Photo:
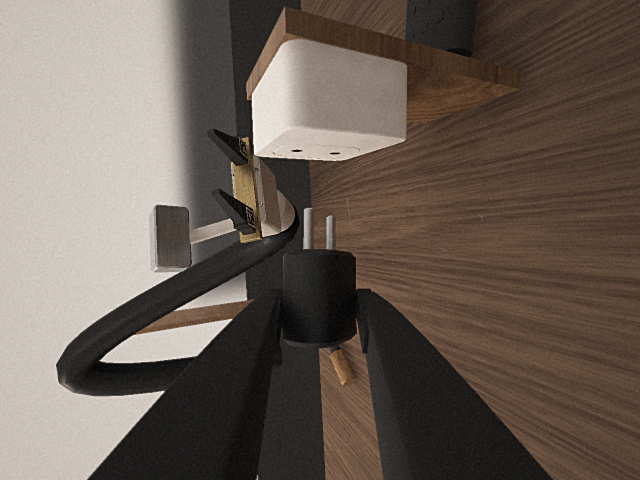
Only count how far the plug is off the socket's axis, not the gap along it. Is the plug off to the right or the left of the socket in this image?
The right

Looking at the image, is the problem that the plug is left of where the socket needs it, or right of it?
It's right of it.

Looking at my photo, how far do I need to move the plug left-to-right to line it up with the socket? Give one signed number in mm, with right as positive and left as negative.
-1 mm

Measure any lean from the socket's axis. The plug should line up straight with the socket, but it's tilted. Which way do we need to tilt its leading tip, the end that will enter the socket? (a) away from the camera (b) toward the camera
b

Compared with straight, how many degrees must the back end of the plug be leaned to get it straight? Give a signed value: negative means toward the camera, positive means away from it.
+13.0°
